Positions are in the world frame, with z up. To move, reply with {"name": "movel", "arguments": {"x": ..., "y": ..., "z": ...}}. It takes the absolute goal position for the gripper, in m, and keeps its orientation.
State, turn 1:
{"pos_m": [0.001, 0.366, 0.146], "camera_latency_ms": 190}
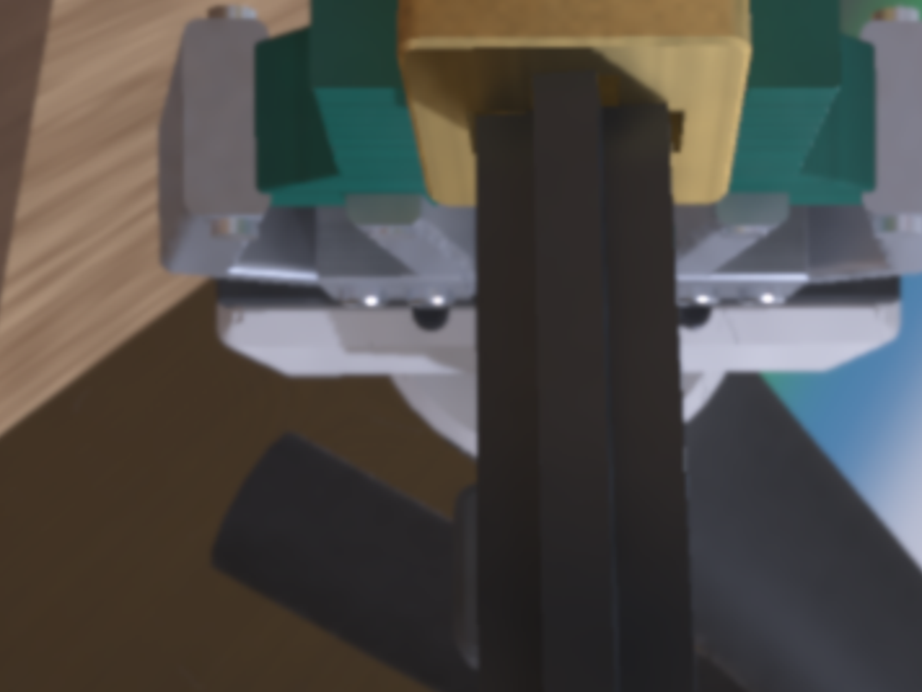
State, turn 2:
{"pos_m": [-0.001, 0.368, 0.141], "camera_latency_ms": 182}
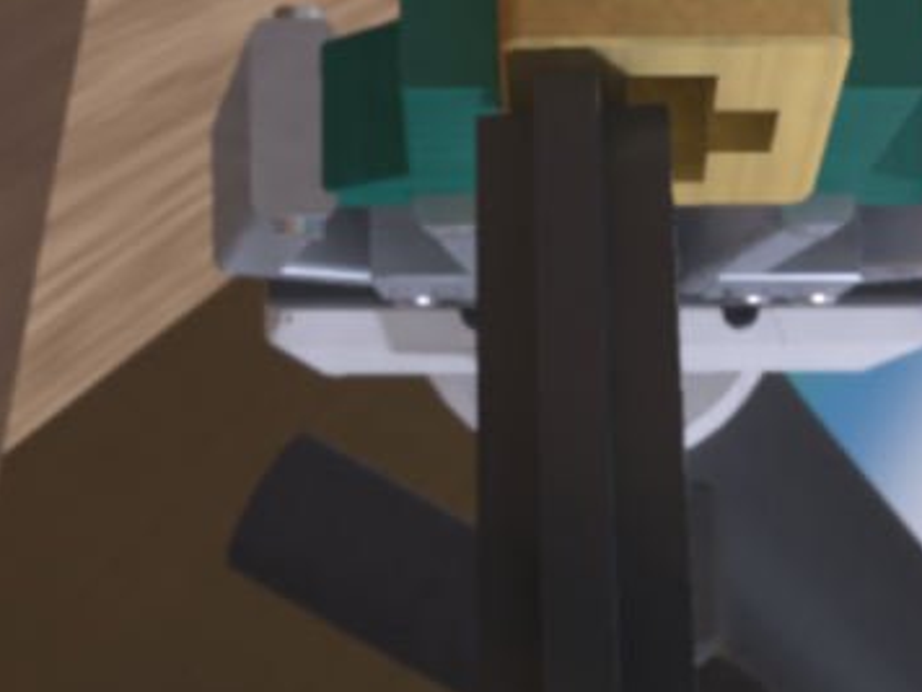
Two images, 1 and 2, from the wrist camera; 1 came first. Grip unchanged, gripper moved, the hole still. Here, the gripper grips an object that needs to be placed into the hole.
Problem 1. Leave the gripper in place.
{"name": "movel", "arguments": {"x": -0.001, "y": 0.368, "z": 0.141}}
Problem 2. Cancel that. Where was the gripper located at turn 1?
[0.001, 0.366, 0.146]
